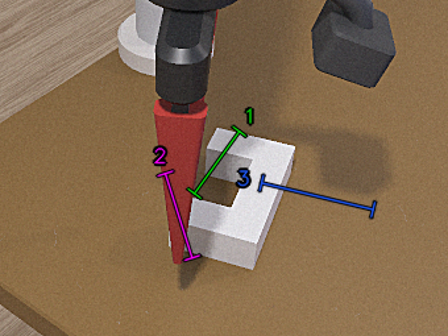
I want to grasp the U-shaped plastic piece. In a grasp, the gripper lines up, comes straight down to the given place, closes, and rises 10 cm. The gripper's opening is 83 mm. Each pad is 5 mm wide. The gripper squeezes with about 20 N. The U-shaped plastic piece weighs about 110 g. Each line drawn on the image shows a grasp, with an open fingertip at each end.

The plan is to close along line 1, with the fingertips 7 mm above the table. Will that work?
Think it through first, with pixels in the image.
Open fingertips: [194, 193] and [239, 131]
Way in: clear.
The fingers overlap it by 20 mm from their tips.
Width at the pads: 26 mm
Once gripped, the pads press on it about 5° from head-on.
Weight: about 110 g
Center of mass: [241, 196], 50 mm horizontally from the middle of where it's gripped
The pads can hold that.
Answer: Yes.
